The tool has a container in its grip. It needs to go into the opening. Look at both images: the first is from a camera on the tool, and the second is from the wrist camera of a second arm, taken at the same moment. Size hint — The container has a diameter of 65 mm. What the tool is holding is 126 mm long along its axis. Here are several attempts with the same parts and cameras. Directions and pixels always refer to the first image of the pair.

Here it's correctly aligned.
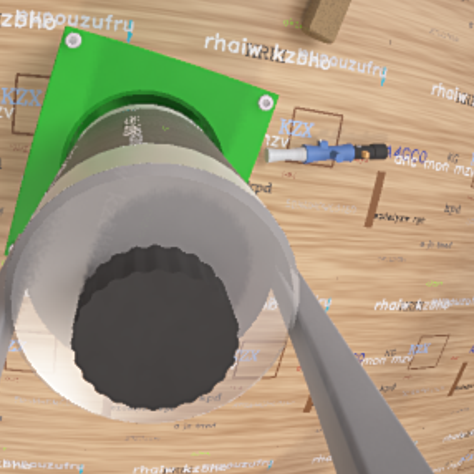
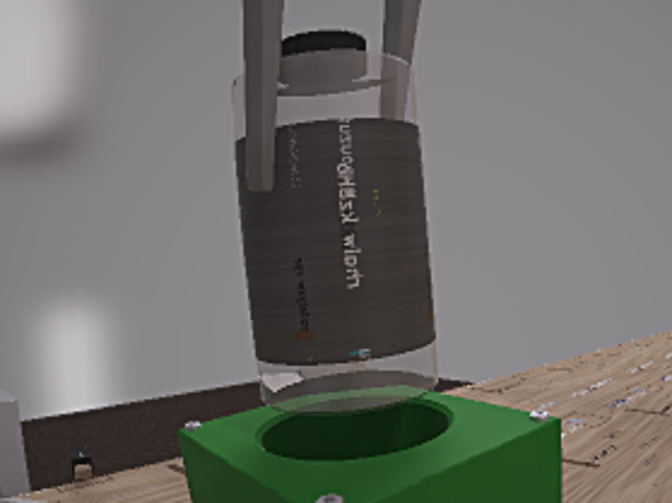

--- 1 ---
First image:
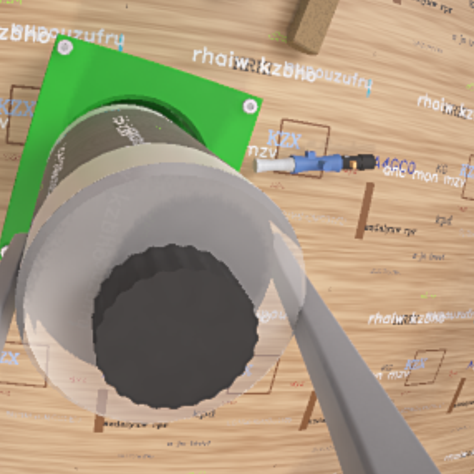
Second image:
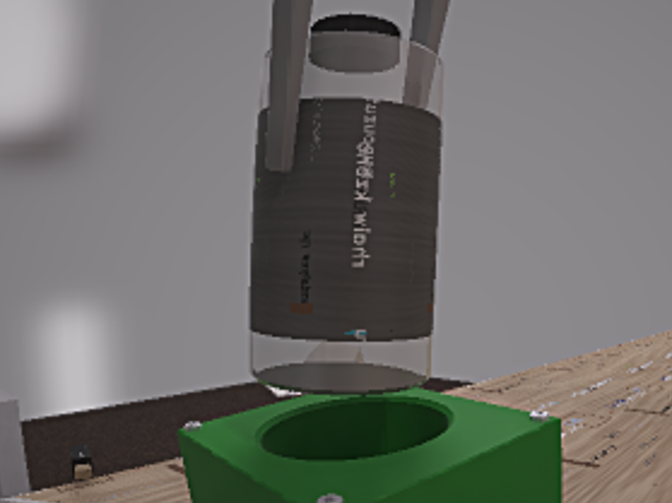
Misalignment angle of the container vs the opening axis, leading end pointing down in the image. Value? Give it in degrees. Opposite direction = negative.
-4.6

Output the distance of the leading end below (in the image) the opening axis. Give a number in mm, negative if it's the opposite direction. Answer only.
-1.0
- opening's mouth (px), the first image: (131, 175)
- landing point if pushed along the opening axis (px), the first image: (122, 173)
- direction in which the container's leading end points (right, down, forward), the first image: [-0.11, -0.29, 0.95]
